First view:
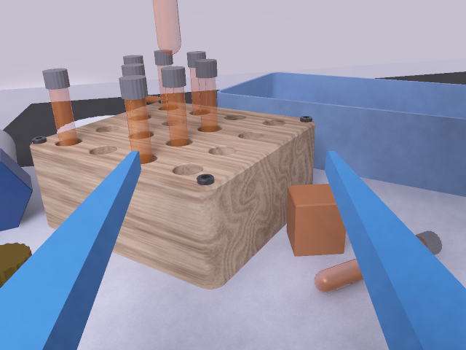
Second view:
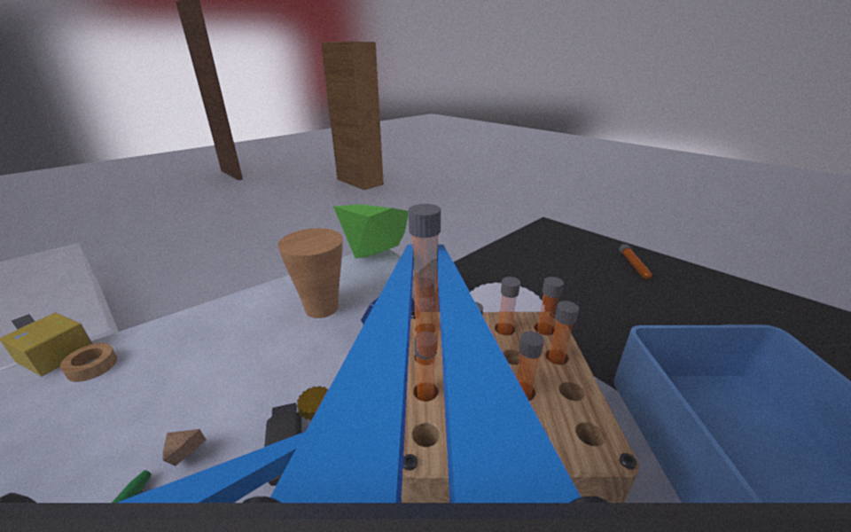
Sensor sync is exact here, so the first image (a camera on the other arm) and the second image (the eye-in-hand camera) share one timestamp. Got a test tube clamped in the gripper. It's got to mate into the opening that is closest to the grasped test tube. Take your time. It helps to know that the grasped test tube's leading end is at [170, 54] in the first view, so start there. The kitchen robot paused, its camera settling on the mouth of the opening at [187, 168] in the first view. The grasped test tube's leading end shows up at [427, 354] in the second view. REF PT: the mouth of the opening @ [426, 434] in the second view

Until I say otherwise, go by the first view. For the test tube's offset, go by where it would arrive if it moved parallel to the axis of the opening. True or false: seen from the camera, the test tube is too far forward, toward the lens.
False
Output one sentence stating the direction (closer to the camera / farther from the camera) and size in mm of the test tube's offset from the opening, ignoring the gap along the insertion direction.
The test tube is 3.2 mm farther from the camera.
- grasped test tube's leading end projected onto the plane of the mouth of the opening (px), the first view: [180, 166]
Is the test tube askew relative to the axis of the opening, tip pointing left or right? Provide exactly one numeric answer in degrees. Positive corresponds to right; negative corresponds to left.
1
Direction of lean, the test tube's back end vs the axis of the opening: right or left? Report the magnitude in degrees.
1° left
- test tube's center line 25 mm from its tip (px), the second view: [426, 303]
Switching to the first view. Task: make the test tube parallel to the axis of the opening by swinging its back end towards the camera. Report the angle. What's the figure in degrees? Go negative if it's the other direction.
-1
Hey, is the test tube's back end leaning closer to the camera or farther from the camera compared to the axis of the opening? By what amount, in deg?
1° closer
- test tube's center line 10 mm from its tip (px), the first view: [167, 25]
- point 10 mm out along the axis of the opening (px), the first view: [186, 145]
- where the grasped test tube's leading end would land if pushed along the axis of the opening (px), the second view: [427, 426]
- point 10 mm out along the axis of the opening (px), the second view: [426, 419]
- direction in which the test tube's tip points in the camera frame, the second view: [0.02, 0.87, 0.49]
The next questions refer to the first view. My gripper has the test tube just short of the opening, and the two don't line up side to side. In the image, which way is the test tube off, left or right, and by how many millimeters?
Left, 2.8 mm
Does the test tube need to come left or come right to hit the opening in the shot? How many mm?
Right, 2.8 mm
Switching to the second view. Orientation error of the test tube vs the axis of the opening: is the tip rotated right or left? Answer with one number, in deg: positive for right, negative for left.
1
